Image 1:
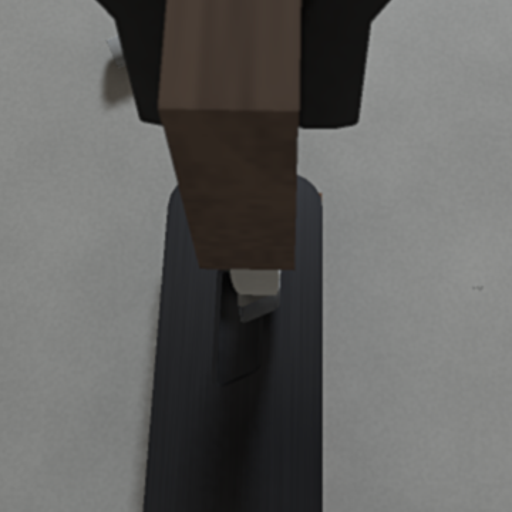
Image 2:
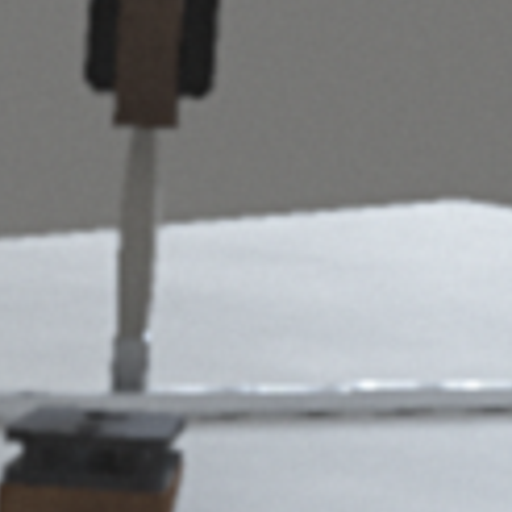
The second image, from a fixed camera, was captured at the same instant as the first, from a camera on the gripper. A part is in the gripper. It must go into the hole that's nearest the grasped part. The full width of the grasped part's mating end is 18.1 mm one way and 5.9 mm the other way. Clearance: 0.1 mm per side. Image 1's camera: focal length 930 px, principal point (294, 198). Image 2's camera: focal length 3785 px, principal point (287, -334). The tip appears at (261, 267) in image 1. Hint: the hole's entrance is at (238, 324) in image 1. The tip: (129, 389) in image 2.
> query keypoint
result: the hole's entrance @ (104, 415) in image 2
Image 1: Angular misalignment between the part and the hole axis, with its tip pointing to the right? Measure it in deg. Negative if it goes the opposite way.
0
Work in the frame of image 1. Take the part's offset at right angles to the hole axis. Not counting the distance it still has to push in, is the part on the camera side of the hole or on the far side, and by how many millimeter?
On the far side, 7 mm.
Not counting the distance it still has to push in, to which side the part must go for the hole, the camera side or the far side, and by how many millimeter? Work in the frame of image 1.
To the camera side, 7 mm.
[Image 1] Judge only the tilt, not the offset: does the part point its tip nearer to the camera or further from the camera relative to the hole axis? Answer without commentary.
Further
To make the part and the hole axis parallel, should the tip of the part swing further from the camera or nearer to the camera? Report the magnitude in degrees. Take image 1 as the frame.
Nearer, 2°
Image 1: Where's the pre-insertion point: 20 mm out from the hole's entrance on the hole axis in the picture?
(231, 278)
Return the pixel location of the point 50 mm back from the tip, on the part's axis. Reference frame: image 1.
(250, 112)
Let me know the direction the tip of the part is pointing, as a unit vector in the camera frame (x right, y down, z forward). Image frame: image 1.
[-0.01, 0.40, 0.92]
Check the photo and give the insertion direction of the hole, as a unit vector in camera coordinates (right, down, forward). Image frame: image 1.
[-0.01, 0.44, 0.90]
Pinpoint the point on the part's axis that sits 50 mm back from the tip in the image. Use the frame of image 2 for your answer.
(147, 98)
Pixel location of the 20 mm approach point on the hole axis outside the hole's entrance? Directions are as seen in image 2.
(112, 296)
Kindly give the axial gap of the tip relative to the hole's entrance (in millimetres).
4 mm
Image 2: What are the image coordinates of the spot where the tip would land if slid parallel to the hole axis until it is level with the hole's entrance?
(127, 414)
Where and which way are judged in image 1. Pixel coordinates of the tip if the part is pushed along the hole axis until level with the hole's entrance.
(262, 277)
